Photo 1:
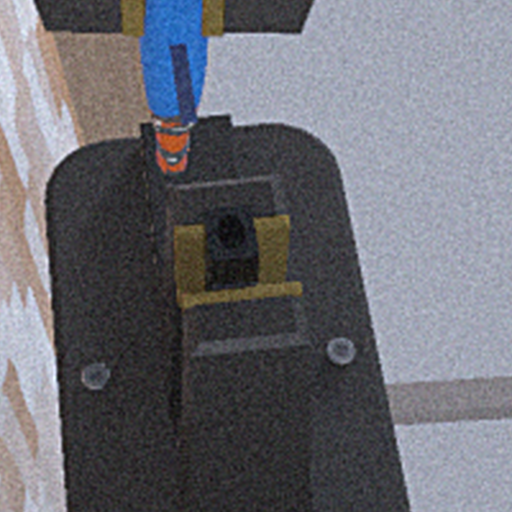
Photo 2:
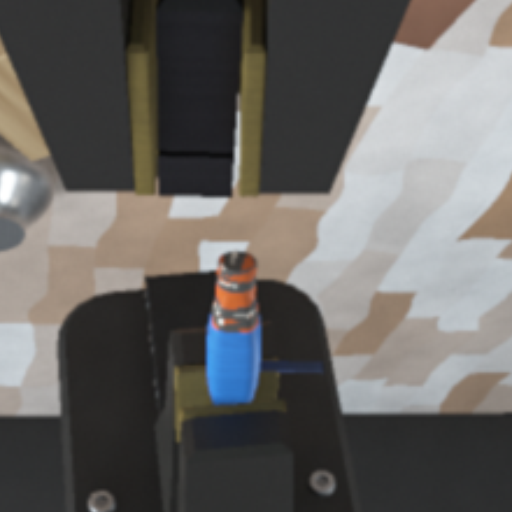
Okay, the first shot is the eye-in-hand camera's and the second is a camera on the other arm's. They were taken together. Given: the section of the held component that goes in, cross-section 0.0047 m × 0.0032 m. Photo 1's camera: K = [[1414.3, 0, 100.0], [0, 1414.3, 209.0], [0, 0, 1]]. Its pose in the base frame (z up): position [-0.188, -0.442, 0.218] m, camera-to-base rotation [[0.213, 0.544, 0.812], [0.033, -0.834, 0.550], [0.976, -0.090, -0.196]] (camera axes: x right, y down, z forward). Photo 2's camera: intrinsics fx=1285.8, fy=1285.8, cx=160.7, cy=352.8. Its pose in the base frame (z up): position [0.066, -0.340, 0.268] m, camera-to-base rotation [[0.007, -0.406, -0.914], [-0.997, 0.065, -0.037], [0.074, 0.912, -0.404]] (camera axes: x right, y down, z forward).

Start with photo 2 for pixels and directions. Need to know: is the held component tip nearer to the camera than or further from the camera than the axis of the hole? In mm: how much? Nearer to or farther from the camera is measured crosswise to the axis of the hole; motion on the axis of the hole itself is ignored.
7.3 mm further
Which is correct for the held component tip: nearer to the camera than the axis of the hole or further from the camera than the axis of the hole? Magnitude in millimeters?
7.3 mm further
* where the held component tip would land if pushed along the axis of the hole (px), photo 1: (177, 275)
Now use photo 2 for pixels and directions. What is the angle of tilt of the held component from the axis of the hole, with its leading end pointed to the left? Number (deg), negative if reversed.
1
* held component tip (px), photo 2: (237, 260)
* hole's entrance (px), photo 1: (231, 232)
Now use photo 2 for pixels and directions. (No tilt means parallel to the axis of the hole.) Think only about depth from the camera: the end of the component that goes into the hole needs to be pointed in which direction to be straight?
Toward the camera
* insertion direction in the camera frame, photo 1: [0.07, 0.55, 0.83]
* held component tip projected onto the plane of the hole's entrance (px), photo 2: (248, 122)
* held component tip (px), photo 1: (171, 157)
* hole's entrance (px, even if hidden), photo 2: (195, 174)
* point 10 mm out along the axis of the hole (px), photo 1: (232, 185)
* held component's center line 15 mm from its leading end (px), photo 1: (172, 68)
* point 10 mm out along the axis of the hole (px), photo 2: (193, 234)
